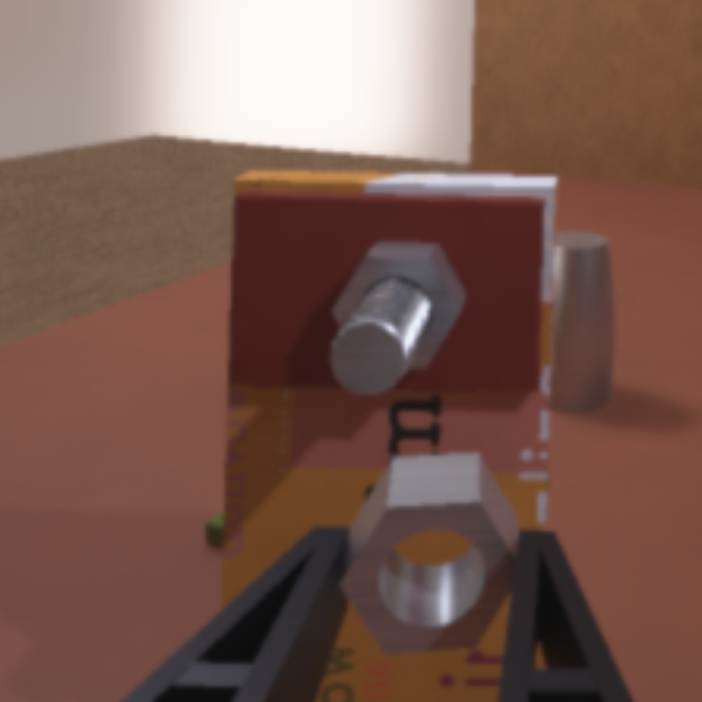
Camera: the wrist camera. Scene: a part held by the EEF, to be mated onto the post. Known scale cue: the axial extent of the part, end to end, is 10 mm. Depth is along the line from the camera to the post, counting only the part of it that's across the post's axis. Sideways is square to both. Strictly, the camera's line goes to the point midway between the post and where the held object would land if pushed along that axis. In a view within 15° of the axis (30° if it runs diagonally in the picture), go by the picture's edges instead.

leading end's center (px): (434, 521)
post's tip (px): (368, 358)
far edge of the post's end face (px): (353, 393)
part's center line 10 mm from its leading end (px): (432, 577)
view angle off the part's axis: 36°
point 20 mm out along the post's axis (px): (331, 419)
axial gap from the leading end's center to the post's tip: 16.5 mm
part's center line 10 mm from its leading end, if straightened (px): (421, 569)
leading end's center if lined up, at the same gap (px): (339, 407)
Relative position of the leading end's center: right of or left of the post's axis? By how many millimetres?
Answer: 17.8 mm right
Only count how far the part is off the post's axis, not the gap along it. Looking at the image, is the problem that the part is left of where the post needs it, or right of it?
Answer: It's right of it.
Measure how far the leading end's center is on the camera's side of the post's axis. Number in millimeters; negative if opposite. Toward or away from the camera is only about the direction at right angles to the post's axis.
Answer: -9.2
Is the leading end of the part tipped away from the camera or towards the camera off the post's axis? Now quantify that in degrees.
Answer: 3° towards
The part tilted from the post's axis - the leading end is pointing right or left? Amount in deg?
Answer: 9° left
